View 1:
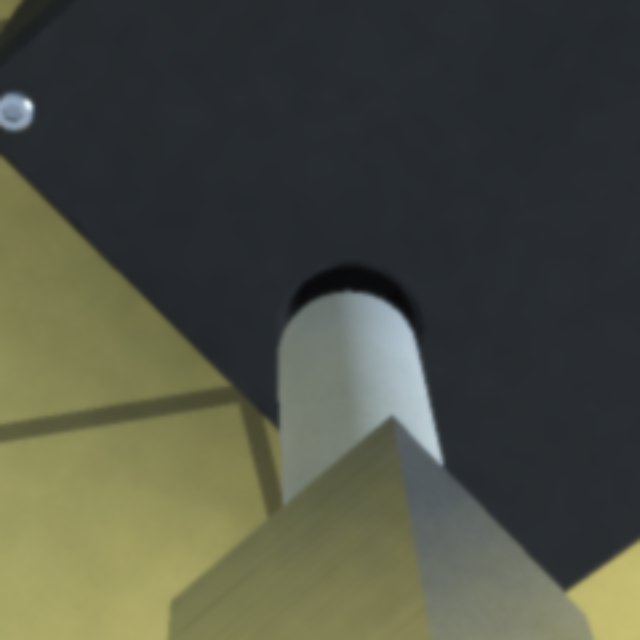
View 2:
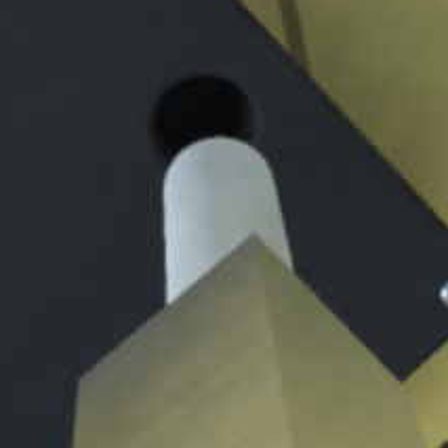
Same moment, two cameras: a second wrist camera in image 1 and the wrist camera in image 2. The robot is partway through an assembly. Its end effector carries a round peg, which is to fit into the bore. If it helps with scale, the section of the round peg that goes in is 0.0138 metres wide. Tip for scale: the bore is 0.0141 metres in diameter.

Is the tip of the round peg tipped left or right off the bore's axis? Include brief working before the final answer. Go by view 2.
Tip at (218, 185)
50 mm back along its center line: (241, 367)
If it were straight, that would be at (279, 312)
The difference has a component of 36.7 px left
At about 10.37 px/mm, that's 36.7 / 10.37 = 3.5 mm
Its rear end leans asin(3.5 / 50) = 4° that way, so its tip points right
So: right
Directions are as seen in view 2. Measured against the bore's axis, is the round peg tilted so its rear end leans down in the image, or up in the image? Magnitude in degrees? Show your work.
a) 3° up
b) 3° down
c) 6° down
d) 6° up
Tip at (218, 185)
50 mm back along its center line: (241, 367)
If it were straight, that would be at (279, 312)
The difference has a component of 55.4 px down in the image
At about 9.99 px/mm, that's 55.4 / 9.99 = 5.5 mm
Its rear end leans asin(5.5 / 50) = 6° that way, so its tip points up in the image
So: c
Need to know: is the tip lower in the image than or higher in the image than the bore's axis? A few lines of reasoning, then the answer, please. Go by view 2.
Tip at (218, 185), bore at (206, 127)
Gap along the axis ≈ 14.6 mm
Pushed straight in, it lands at (206, 159)
Its miss has a component of 32.3 px down in the image
Scale that way ≈ 7.2 px/mm
Offset = 32.3 / 7.2 = 4.5 mm
So: lower
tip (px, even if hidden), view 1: (346, 352)
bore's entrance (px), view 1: (350, 327)
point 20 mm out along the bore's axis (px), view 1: (344, 417)
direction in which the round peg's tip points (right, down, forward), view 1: [-0.02, -0.28, 0.96]
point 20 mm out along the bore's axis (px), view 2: (223, 160)
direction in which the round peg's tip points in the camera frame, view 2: [-0.02, -0.28, 0.96]
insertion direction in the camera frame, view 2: [-0.09, -0.17, 0.98]
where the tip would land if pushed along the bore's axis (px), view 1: (350, 290)
